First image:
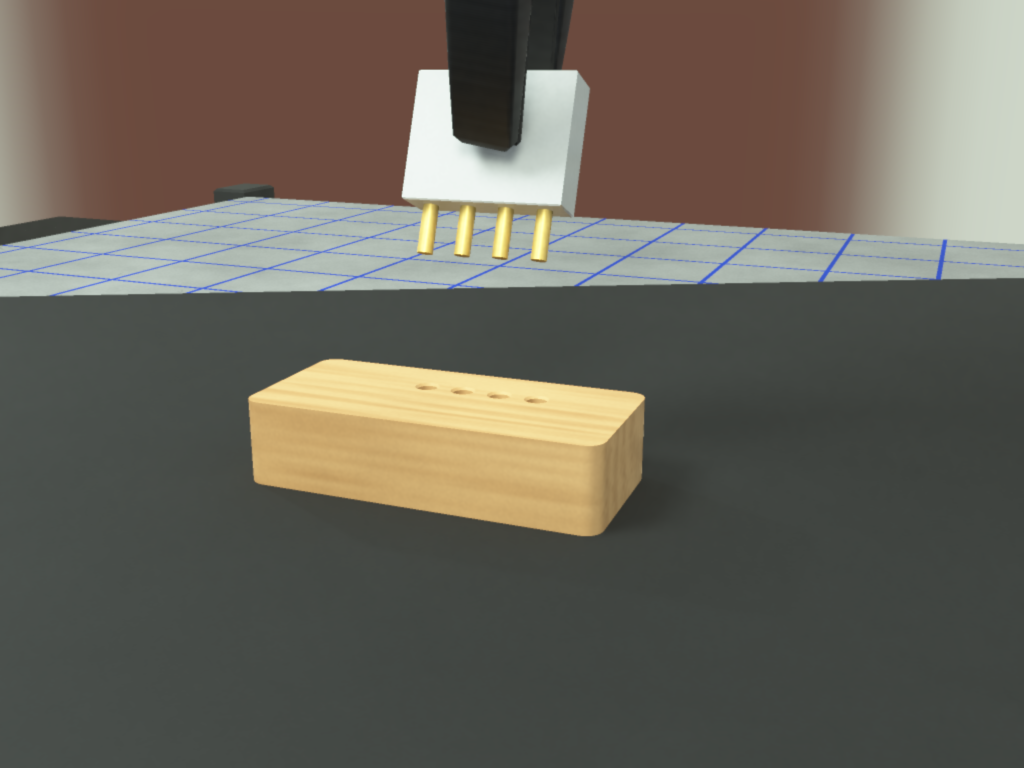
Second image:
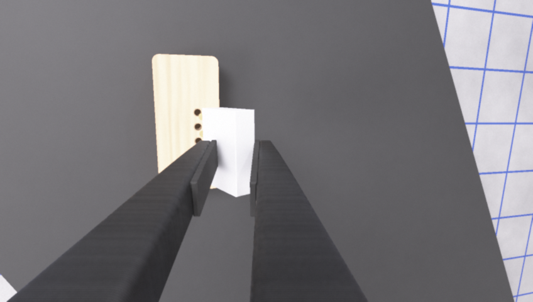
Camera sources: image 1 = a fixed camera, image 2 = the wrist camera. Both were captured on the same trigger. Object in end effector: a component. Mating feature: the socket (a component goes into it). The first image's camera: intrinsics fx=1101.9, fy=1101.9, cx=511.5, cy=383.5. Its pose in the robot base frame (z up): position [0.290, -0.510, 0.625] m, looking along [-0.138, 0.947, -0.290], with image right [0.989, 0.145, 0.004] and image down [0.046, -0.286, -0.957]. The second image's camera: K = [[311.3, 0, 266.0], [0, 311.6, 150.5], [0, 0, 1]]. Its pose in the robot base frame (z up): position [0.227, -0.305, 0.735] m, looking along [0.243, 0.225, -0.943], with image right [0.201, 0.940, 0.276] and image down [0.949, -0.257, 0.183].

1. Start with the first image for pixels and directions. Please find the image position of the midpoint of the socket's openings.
[481, 392]

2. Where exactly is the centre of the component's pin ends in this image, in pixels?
[480, 256]

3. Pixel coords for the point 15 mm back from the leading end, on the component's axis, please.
[490, 182]

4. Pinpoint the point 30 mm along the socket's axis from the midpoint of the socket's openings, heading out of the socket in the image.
[480, 246]

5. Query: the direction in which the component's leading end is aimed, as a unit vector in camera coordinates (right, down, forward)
[-0.13, 0.99, -0.07]

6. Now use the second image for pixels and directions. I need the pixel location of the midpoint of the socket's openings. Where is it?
[198, 134]

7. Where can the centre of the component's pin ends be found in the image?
[202, 142]

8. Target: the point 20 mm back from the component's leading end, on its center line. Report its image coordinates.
[224, 147]

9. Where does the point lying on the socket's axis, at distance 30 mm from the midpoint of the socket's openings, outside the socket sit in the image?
[203, 142]

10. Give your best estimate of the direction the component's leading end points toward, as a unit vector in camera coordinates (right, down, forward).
[-0.61, -0.14, 0.78]

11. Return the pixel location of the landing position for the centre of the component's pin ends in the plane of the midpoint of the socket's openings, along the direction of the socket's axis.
[198, 134]

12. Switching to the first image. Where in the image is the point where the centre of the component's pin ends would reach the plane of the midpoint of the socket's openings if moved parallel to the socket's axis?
[481, 392]

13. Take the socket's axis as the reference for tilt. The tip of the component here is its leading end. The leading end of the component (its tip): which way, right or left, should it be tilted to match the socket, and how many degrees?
Right, 8°

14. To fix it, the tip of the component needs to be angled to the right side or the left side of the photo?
It needs to be angled to the right side.

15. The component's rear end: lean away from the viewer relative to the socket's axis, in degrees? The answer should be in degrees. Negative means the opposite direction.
+21

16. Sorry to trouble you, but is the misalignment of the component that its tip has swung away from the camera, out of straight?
No
